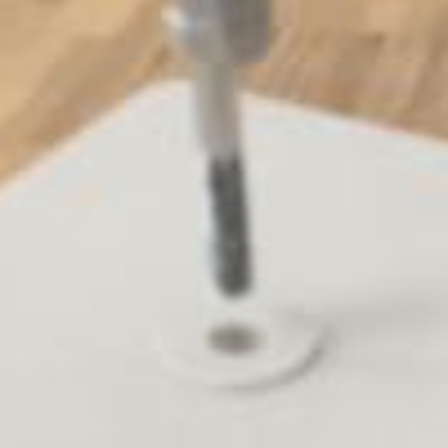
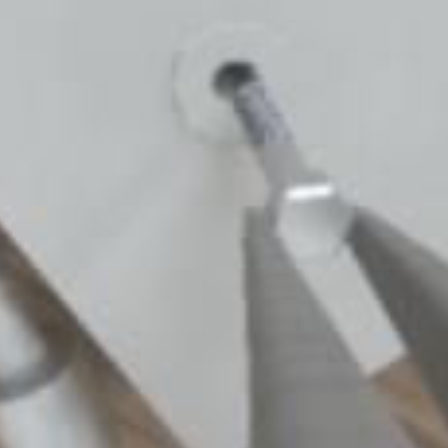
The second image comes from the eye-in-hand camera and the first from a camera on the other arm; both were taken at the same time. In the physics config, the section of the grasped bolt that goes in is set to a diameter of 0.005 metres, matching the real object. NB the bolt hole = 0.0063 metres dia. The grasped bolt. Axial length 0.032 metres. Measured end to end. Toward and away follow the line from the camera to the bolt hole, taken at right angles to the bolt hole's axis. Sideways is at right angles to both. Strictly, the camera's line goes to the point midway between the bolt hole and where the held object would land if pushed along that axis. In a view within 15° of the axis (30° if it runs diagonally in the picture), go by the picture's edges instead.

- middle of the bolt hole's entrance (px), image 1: (239, 336)
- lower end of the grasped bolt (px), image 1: (232, 288)
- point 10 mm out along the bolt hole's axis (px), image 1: (232, 253)
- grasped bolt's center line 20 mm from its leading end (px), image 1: (217, 118)
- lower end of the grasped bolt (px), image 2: (249, 99)
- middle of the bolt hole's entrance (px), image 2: (236, 84)
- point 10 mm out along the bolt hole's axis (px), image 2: (251, 114)
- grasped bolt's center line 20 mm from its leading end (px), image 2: (284, 169)
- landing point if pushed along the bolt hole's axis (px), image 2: (241, 83)
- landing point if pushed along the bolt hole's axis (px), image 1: (236, 333)
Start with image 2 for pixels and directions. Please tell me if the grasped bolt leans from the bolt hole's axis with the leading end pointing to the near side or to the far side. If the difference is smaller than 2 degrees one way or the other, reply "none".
none
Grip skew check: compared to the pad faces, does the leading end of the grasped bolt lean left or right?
right
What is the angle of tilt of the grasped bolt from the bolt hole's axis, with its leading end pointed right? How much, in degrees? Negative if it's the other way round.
0
